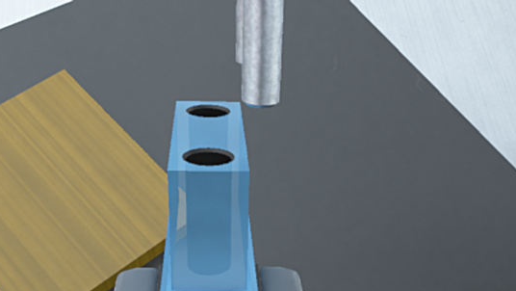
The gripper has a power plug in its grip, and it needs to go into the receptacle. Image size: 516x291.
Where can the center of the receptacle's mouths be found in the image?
(208, 131)

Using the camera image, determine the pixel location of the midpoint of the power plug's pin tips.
(255, 82)

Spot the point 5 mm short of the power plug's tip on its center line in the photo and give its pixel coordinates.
(256, 42)

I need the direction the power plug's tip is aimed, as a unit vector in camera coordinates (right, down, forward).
[-0.05, 0.88, 0.47]

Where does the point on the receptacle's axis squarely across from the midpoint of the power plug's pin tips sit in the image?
(208, 76)

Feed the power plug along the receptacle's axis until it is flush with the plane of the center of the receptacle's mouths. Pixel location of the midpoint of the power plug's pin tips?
(254, 138)

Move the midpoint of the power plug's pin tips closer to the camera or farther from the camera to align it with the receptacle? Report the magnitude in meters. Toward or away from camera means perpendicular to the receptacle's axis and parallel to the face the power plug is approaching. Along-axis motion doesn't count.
farther, 0.0021 m

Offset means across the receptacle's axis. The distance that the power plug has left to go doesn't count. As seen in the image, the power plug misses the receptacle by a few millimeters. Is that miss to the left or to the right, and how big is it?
To the right, 6.1 mm
